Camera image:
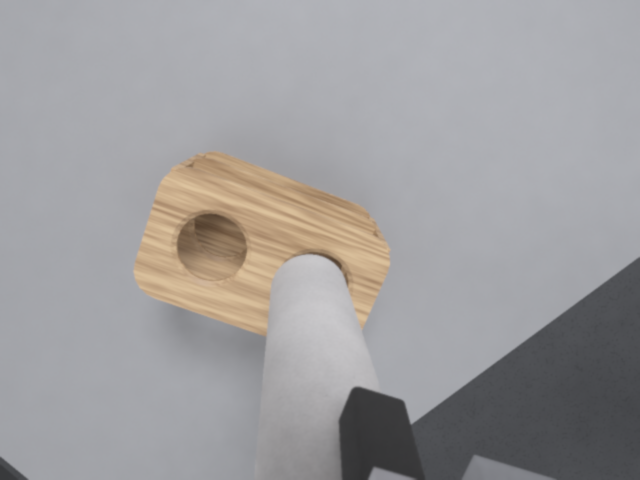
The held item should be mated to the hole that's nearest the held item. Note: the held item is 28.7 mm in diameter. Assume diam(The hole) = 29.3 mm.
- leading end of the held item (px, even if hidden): [308, 290]
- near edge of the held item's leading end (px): [307, 257]
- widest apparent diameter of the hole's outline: 69 px
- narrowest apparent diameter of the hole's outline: 64 px
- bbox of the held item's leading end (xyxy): [274, 257, 342, 321]
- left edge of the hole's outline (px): [279, 286]
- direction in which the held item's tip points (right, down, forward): [-0.06, -0.25, 0.97]
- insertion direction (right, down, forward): [-0.02, -0.27, 0.96]
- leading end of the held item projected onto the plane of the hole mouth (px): [308, 271]
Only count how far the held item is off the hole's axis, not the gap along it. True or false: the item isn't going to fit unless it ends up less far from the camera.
False
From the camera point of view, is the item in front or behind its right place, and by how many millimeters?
In front, 6.7 mm
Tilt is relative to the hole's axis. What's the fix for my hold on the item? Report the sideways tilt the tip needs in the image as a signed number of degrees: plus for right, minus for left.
2°
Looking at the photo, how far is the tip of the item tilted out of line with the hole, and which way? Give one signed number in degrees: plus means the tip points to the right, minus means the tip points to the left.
-2°
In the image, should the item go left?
No
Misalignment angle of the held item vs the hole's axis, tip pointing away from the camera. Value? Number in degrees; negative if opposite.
1
